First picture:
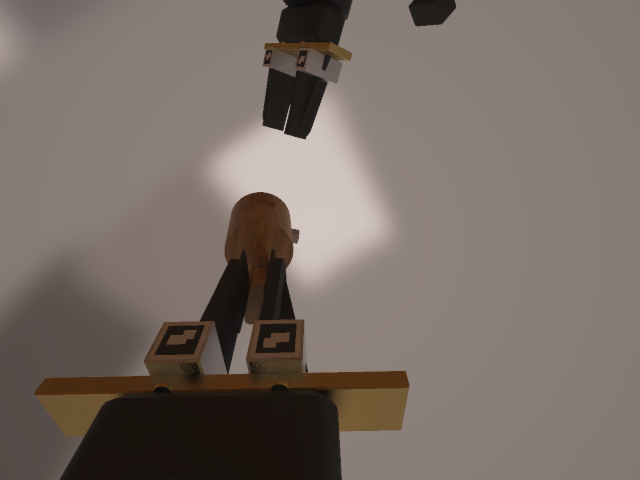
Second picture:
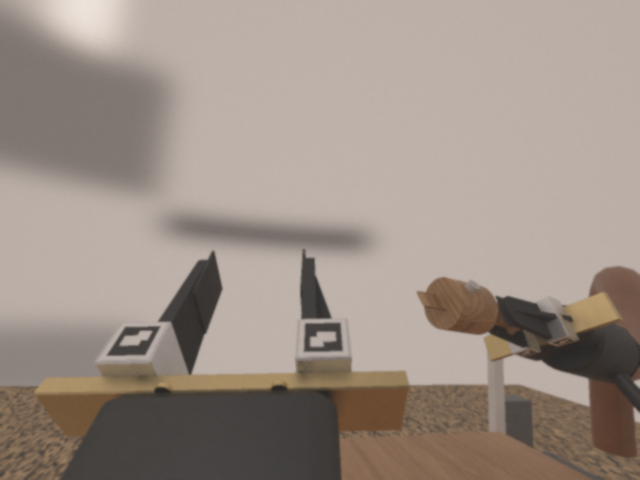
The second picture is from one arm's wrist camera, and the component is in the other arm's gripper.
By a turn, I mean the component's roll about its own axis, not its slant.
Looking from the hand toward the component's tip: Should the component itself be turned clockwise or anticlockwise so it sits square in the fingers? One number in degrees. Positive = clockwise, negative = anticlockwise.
-15.9

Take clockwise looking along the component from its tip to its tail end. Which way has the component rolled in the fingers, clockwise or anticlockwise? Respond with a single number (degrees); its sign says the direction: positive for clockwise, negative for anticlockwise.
-15.9

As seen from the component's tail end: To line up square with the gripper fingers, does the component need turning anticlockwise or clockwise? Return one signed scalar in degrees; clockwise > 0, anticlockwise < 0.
-15.9
